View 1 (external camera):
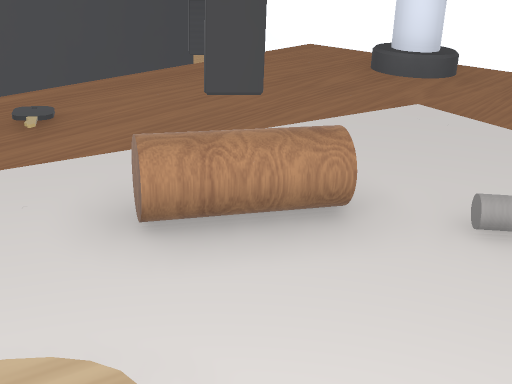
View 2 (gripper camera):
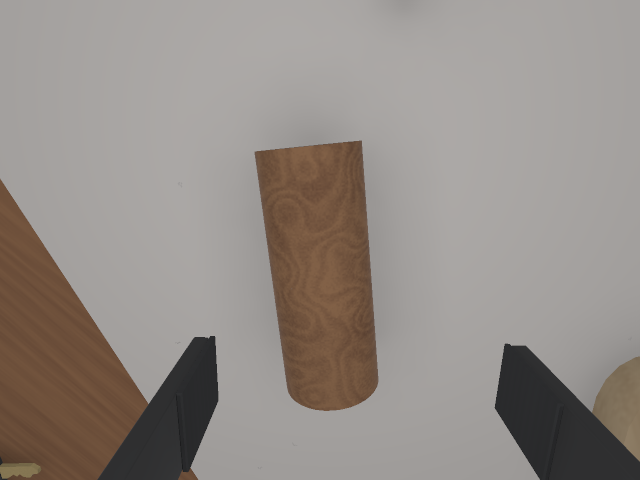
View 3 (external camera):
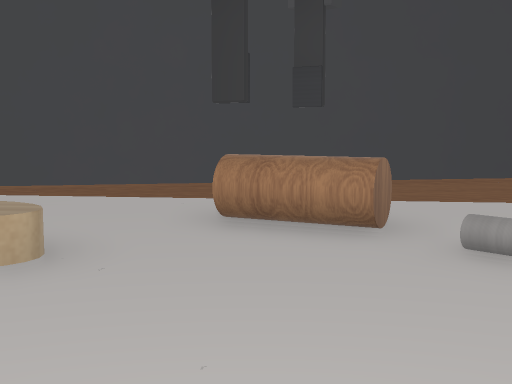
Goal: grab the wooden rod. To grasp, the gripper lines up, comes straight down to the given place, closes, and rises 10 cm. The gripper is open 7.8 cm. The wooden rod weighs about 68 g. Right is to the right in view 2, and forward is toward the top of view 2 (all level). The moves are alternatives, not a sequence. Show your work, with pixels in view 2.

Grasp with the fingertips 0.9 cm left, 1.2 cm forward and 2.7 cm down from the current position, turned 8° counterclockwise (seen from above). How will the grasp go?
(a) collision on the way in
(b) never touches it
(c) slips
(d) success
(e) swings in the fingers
Open fingertips: [213, 305] and [443, 281]
Their height above the table: 4.1 cm
Way in: clear.
Between the pads: nothing. They close 0.2 cm short of it.
Answer: b

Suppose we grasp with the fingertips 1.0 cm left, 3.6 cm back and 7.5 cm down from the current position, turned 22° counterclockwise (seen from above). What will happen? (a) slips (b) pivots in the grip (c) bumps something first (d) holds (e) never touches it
Open fingertips: [251, 372] and [400, 323]
Their height above the table: -0.7 cm
Way in: a finger hits the table at [398, 310].
Answer: c

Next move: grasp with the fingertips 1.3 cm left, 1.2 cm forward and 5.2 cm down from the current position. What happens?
Open fingertips: [219, 267] and [412, 271]
Their height above the table: 1.5 cm
Way in: clear.
The fingers overlap it by 2.3 cm from their tips.
Width at the pads: 4.0 cm
Once gripped, the pads press on it about 5° from head-on.
Weight: about 68 g
Center of mass: [321, 272], 0.0 cm horizontally from the middle of where it's gripped
The pads can hold that.
Answer: It's held firmly, and lifts cleanly.

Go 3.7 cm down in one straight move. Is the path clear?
Path of the gripper's tip: [357, 372] to [349, 314]
Height above the table: 6.8 cm to 3.1 cm
Nothing is in the way.
Answer: Yes

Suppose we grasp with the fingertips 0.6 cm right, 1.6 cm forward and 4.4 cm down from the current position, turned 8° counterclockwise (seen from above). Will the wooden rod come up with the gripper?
Open fingertips: [264, 276] and [470, 254]
Their height above the table: 2.3 cm
Way in: clear.
The fingers overlap it by 1.6 cm from their tips.
Width at the pads: 3.7 cm
Once gripped, the pads press on it about 15° from head-on.
Weight: about 68 g
Center of mass: [321, 272], 0.2 cm horizontally from the middle of where it's gripped
The pads can hold that.
Answer: Yes.

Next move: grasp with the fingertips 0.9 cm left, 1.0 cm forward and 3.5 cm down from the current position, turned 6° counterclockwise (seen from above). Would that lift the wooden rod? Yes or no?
Open fingertips: [218, 298] and [434, 283]
Their height above the table: 3.2 cm
Way in: clear.
The fingers overlap it by 0.6 cm from their tips.
They meet a corner or a slope.
That's too steep for friction to hold.
Answer: No
